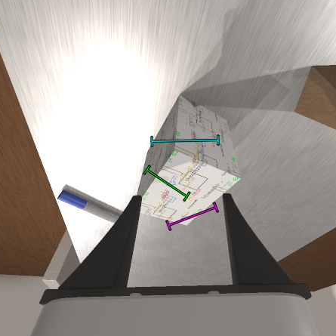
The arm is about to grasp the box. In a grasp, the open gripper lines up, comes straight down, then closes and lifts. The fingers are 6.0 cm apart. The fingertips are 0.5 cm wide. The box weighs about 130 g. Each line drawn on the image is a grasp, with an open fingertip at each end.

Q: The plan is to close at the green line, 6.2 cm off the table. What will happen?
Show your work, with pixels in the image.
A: Open fingertips: (147, 169) and (186, 196)
Way in: a finger hits the box at (190, 218).
Answer: A finger hits the box on the way in.
